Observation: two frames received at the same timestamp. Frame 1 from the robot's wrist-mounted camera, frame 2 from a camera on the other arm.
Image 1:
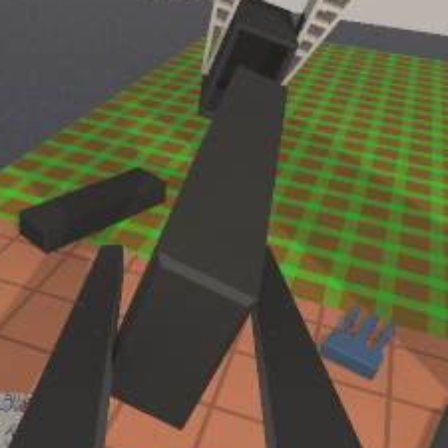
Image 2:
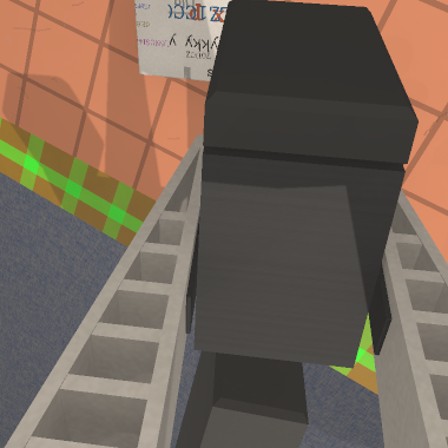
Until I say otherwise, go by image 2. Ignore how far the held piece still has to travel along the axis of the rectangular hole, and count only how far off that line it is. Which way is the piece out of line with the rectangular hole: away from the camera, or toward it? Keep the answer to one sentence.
It is out of line away from the camera.
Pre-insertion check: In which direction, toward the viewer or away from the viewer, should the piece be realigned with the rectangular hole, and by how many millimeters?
Toward the viewer, 3.3 mm
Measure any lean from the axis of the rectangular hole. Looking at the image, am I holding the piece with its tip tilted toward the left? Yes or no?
No
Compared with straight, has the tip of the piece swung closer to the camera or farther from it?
farther
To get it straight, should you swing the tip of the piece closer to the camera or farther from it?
closer
